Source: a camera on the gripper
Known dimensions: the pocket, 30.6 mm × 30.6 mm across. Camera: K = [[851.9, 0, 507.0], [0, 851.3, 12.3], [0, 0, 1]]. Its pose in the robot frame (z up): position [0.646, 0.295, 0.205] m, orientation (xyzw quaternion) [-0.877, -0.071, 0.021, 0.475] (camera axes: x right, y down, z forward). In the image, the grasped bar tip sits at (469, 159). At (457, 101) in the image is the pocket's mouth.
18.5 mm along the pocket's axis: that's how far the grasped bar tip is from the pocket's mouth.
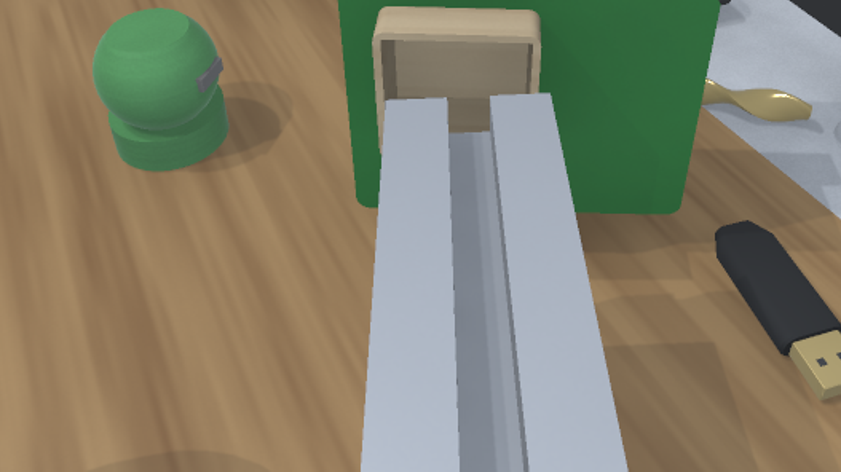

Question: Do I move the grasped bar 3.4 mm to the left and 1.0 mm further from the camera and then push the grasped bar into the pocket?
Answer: Not yet. Swing the grasped bar's rear end 5 degrees to the left and 2 degrees further from the camera, pivoting on its tip. Then make that move, and guide it straight in.
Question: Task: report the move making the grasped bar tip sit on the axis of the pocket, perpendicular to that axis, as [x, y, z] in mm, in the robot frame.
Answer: [-3.4, -0.5, -0.8]
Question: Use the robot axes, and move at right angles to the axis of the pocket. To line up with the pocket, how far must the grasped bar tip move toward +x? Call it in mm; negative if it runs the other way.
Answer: -3.4
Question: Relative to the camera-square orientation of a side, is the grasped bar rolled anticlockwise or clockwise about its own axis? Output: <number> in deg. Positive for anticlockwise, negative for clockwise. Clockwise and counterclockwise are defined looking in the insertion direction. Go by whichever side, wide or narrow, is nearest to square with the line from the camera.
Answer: -2
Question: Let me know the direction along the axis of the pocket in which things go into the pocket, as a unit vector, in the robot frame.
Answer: [-0.14, 0.99, 0.00]
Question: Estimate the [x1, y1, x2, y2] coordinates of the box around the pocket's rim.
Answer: [380, 39, 533, 156]
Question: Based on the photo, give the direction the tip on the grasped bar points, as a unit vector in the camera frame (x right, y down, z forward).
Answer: [-0.08, -0.52, 0.85]
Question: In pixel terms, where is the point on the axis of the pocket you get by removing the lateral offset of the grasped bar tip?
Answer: (452, 162)
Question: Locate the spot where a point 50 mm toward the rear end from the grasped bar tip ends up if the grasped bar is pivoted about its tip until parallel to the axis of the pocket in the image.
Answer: (456, 402)
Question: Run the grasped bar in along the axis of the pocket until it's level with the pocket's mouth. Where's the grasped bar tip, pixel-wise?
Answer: (473, 98)
